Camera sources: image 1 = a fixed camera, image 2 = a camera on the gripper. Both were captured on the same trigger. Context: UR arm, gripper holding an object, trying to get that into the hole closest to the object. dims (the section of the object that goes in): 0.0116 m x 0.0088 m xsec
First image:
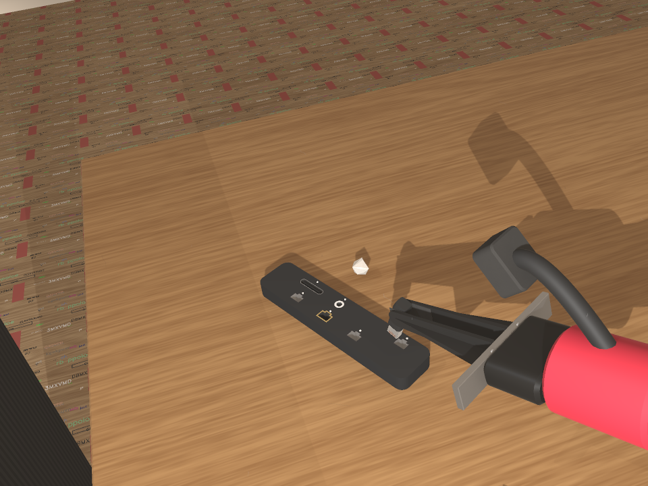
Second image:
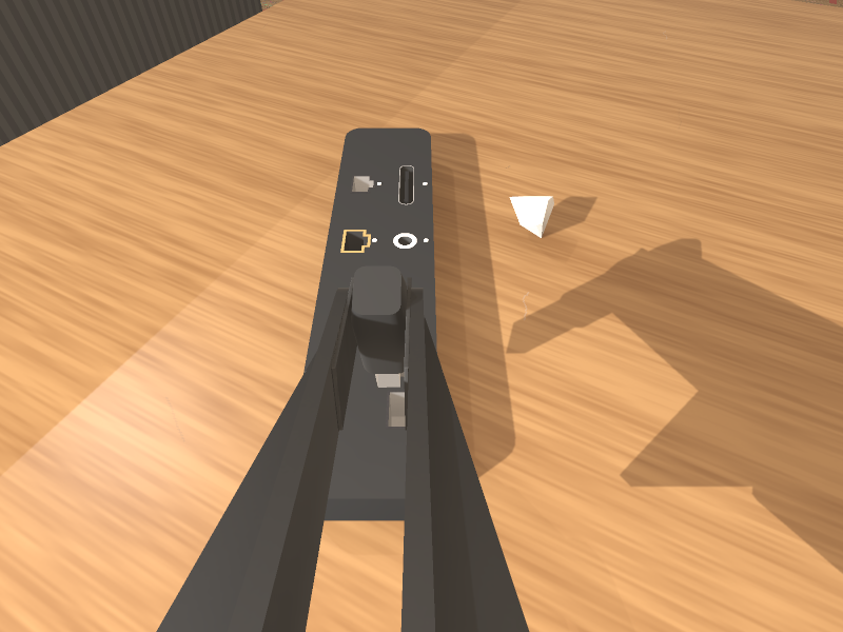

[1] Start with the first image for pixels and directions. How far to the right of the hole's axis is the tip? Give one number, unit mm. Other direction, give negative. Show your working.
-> Tip at [394, 333], hole at [401, 343]
Gap along the axis ≈ 13.4 mm
Pushed straight in, it lands at [394, 342]
Its miss has a component of 6.8 px to the left
Scale that way ≈ 1.08 px/mm
Offset = 6.8 / 1.08 = 6.3 mm
Answer: -6.3
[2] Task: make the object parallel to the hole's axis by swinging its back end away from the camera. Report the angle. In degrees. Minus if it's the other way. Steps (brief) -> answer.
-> If it were straight, the object would be seen about 42° from end-on
It's seen about 33° from end-on
Its back end leans 42 - 33 = 9° nearer to the camera, so its tip points further from the camera
Answer: +9
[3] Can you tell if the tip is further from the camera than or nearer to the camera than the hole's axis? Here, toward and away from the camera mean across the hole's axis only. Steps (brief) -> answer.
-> The first image: tip at [394, 333], hole at [401, 343]
The second image: tip at [389, 369], hole at [400, 409]
Let g be the gap along the axis, d the offset away from the first image's camera, and s the offset to the right in the first image
s ≈ -6.3 mm
In the first image it looks 9.8 mm out along the axis: 0.65 g + 0.76 d + 0.01 s = 9.8
In the second image it looks -2.6 mm across the axis (right is positive): 0.8 d + 0.6 s = -2.6
Solving: g = 13.4 mm, d = 1.5 mm
Answer: Further
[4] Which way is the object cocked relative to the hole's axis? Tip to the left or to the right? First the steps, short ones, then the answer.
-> Tip at [394, 333]
30 mm back along its center line: [399, 315]
If it were straight, that would be at [393, 310]
The difference has a component of 6.4 px to the right
At about 1.14 px/mm, that's 6.4 / 1.14 = 5.6 mm
Its back end leans asin(5.6 / 30) = 11° that way, so its tip points to the left
Answer: Left
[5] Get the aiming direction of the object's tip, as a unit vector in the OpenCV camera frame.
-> [-0.09, 0.63, 0.77]
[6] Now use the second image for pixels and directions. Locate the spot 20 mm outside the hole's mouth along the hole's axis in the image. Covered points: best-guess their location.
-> [398, 372]
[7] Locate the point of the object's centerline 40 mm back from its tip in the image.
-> [379, 307]
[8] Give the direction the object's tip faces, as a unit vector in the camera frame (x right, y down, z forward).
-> [0.01, 0.44, 0.90]
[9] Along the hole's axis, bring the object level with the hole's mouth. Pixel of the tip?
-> [391, 393]
